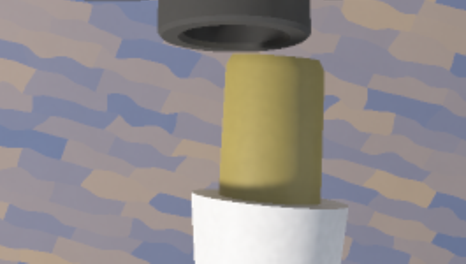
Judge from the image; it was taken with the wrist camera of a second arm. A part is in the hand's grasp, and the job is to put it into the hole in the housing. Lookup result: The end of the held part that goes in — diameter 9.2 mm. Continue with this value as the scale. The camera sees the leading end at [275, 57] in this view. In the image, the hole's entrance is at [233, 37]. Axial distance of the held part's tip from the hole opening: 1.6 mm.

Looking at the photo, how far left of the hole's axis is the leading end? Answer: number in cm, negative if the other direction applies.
-0.38
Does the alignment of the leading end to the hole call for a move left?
yes
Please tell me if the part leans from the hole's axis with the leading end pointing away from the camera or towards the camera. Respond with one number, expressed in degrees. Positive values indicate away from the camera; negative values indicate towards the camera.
-8.2
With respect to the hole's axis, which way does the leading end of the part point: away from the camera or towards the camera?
towards
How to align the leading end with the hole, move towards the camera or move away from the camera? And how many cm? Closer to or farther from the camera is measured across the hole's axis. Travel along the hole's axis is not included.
0.12 cm towards
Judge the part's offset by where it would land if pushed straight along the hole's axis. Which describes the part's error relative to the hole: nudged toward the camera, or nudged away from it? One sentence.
It's nudged away from the camera.
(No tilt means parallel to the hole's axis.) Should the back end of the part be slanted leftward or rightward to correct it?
It should be slanted rightward.
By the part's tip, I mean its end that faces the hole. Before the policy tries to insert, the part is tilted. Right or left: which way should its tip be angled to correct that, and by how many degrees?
Left, 4.0 degrees
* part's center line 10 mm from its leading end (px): [270, 170]
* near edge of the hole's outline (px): [232, 25]
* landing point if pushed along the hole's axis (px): [275, 40]
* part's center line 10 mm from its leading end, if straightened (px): [278, 170]
